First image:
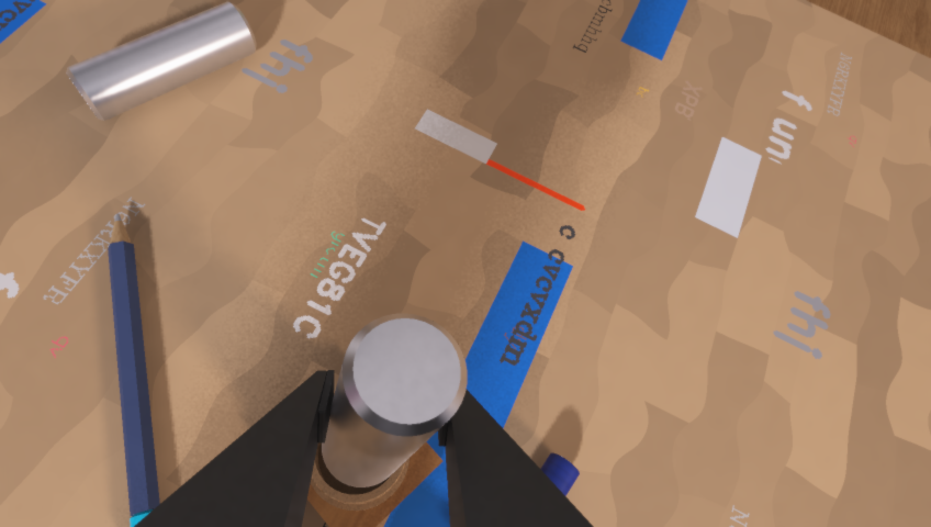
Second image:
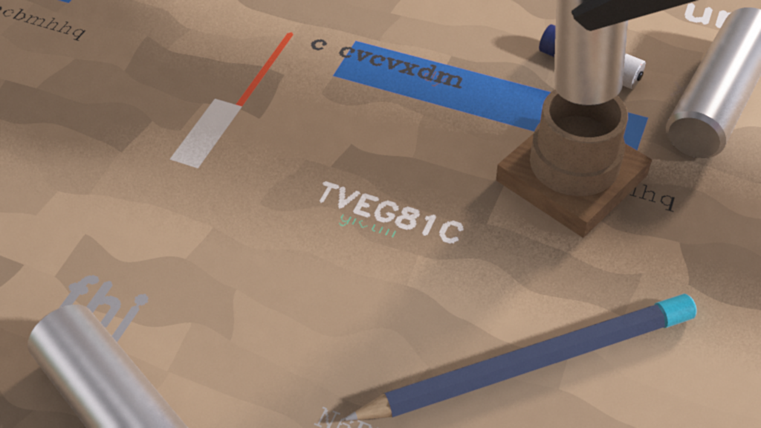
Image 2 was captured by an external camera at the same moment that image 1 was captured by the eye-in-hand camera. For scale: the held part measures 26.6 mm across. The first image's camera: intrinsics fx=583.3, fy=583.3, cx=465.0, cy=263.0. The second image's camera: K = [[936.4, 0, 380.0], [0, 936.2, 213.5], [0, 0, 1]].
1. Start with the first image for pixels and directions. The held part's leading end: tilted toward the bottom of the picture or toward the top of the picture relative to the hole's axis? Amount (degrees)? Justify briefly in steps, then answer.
Leading end at [362, 445]
50 mm back along its center line: [384, 408]
If it were straight, that would be at [361, 423]
The difference has a component of 16.1 px toward the top of the picture
At about 4.03 px/mm, that's 16.1 / 4.03 = 4.0 mm
Its rear end leans asin(4.0 / 50) = 5° that way, so its leading end points toward the bottom of the picture
=> Down, 5°
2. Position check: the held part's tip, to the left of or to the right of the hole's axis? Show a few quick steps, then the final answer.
Leading end at [362, 445], hole at [357, 449]
Gap along the axis ≈ 11.6 mm
Pushed straight in, it lands at [363, 449]
Its miss has a component of 5.5 px right
Scale that way ≈ 2.92 px/mm
Offset = 5.5 / 2.92 = 1.9 mm
=> Right
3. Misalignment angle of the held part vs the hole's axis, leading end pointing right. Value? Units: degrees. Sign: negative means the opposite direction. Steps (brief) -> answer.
Leading end at [362, 445]
50 mm back along its center line: [384, 408]
If it were straight, that would be at [361, 423]
The difference has a component of 22.8 px right
At about 3.98 px/mm, that's 22.8 / 3.98 = 5.7 mm
Its rear end leans asin(5.7 / 50) = 7° that way, so its leading end points left
=> -7
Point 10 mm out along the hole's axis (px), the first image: [356, 446]
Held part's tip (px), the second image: [587, 87]
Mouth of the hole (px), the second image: [585, 111]
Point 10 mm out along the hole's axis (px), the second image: [588, 93]
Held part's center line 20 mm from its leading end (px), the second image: [590, 46]
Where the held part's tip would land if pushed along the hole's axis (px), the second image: [583, 108]
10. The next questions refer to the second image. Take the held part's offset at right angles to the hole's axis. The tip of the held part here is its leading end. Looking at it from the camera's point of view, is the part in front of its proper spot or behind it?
behind
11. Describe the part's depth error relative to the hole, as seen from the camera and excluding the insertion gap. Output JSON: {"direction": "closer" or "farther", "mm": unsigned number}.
{"direction": "farther", "mm": 1.7}
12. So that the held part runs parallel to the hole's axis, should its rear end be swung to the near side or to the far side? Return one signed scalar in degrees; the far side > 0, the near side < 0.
-5
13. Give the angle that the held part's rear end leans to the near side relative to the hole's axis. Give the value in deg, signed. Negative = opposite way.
-5
